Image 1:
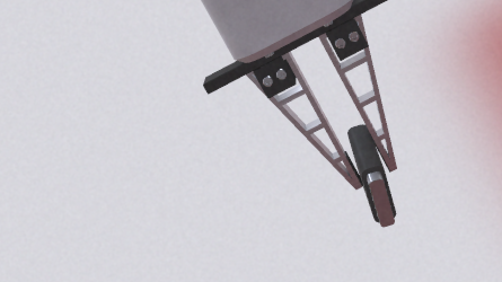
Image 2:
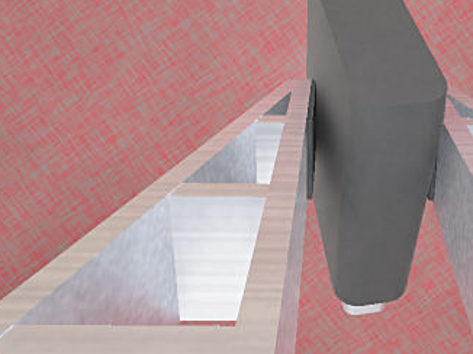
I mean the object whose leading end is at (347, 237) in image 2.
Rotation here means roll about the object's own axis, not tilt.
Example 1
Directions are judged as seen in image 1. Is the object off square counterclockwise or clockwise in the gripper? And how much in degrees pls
clockwise, 11°

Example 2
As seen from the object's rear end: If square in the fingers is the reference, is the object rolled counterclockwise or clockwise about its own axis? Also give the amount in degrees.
counterclockwise, 11°

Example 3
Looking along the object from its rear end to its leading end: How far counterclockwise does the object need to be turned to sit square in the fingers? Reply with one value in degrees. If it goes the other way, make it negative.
-11
